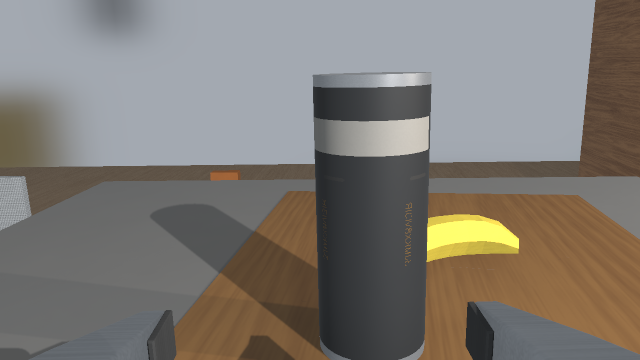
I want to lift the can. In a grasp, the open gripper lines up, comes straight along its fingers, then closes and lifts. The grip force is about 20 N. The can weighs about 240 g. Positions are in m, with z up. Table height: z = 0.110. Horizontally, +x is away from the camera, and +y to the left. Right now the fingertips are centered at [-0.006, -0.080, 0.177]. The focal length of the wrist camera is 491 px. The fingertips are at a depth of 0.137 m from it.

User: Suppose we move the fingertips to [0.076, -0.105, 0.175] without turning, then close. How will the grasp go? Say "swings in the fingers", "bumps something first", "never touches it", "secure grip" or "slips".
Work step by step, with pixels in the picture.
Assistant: Open fingertips: [285, 236] and [468, 231]
Their height above the table: 0.065 m
Way in: clear.
The fingers overlap it by 0.005 m from their tips.
They meet a corner or a slope.
That's too steep for friction to hold.
Answer: slips
